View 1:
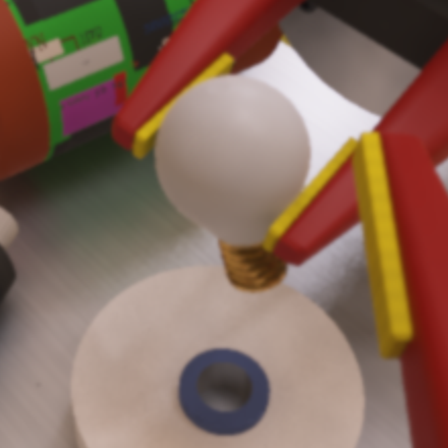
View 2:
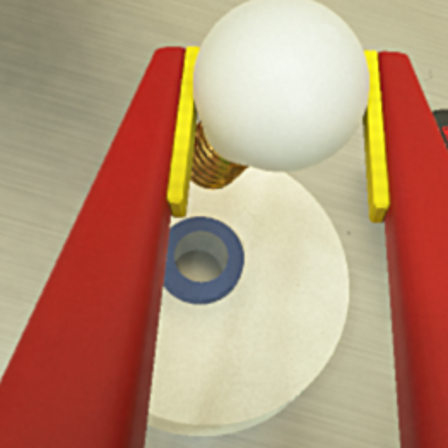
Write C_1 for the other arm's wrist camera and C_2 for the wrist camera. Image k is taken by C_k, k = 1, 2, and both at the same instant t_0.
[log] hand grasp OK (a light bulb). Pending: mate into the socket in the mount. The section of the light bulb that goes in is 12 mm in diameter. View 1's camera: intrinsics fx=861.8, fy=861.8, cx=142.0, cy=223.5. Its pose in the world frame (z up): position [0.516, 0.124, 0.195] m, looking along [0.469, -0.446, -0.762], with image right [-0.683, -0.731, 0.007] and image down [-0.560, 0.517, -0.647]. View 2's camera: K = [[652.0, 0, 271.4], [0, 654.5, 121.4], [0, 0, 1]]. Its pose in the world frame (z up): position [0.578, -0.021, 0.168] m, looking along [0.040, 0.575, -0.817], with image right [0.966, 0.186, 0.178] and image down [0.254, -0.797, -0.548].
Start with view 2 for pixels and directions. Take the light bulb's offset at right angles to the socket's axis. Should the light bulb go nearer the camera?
No

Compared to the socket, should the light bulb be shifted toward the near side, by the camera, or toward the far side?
Toward the far side, 1 mm.

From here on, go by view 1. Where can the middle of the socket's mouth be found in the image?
[224, 386]

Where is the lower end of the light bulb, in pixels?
[257, 272]

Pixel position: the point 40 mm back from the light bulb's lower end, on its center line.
[219, 90]

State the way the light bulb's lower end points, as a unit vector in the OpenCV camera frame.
[0.23, 0.77, 0.59]

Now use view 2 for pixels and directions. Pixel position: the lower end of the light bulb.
[207, 161]

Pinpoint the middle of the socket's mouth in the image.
[201, 255]

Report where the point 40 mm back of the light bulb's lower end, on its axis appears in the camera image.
[325, 37]

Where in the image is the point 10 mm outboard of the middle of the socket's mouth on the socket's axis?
[205, 239]

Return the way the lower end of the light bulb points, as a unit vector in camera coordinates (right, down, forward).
[-0.48, 0.47, 0.74]

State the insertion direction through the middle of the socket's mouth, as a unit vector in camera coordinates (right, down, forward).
[-0.18, 0.55, 0.82]

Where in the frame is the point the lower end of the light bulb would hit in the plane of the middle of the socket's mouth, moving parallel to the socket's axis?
[188, 256]

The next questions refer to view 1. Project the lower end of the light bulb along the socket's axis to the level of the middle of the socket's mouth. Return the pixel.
[236, 392]

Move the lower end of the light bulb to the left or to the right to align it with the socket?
Left
